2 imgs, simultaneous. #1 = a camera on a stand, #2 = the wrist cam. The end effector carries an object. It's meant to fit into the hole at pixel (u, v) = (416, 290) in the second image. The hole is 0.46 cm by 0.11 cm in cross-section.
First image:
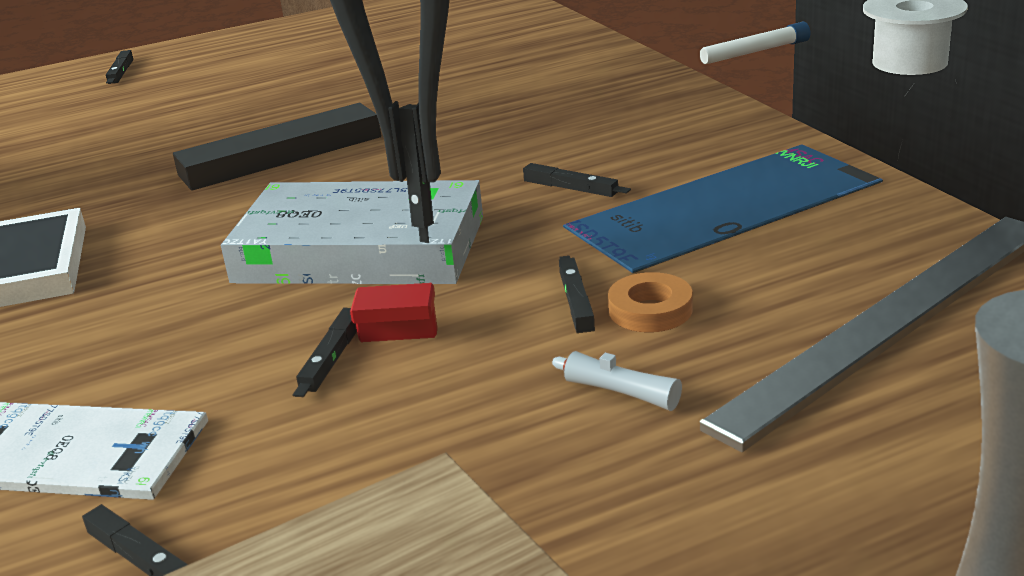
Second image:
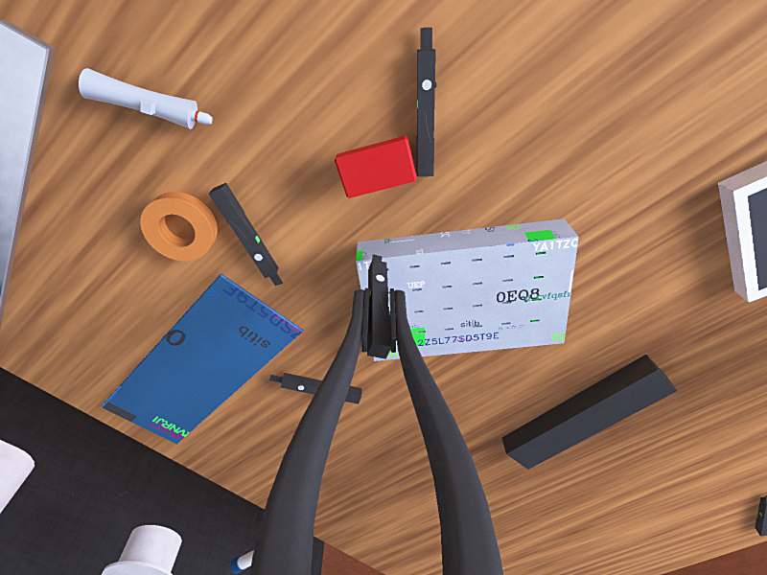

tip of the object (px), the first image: (424, 242)
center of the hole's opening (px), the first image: (400, 223)
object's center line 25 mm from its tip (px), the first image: (418, 181)
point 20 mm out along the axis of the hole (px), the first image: (393, 179)
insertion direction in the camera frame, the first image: [0.09, 0.87, 0.49]
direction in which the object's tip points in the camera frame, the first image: [0.07, 0.92, 0.38]
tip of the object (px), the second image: (377, 255)
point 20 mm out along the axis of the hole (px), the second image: (419, 316)
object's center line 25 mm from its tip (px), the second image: (378, 294)
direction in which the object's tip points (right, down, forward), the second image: [-0.02, -0.66, 0.76]
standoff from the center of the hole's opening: 2.5 mm
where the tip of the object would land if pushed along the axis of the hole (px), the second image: (377, 253)
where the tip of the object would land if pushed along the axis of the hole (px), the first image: (425, 247)
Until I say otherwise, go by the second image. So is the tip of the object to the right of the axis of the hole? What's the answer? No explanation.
no
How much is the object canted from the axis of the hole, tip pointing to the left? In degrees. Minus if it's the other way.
1
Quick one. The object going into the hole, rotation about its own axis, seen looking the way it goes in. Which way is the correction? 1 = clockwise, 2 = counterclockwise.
2
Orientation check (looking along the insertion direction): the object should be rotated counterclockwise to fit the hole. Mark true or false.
True
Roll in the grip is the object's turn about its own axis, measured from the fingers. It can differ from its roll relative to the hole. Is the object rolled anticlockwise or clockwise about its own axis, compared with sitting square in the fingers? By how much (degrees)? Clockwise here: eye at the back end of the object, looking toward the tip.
Unclear from this view: probably between 24° clockwise and 8° anticlockwise. I'd look again from closer, or from another side.
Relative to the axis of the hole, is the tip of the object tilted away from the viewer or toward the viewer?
toward
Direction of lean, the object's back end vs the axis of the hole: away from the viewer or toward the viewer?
away
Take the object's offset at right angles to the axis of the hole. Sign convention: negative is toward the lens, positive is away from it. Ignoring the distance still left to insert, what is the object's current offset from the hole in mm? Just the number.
-20.9
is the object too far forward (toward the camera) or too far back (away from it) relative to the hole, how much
too far forward, 20.9 mm
